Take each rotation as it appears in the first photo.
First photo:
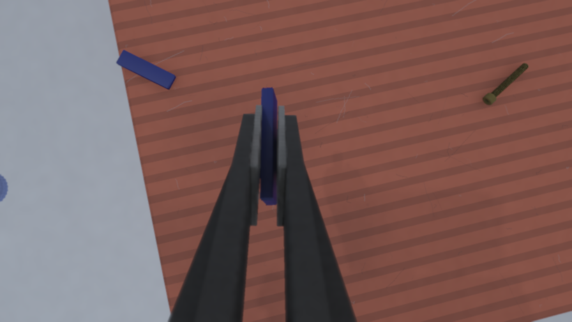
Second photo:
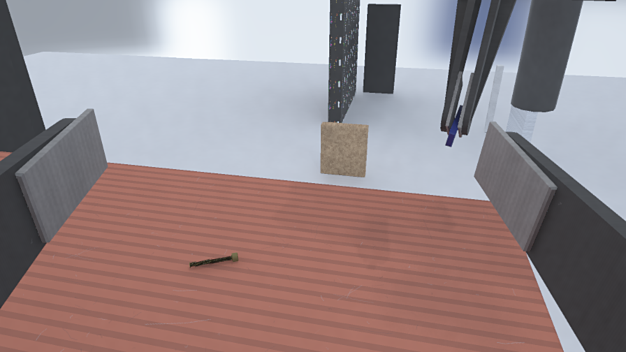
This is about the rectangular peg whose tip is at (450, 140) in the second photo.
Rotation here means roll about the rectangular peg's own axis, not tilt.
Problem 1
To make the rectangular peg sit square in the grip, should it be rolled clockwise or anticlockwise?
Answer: clockwise
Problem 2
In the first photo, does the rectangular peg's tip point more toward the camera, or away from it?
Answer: away
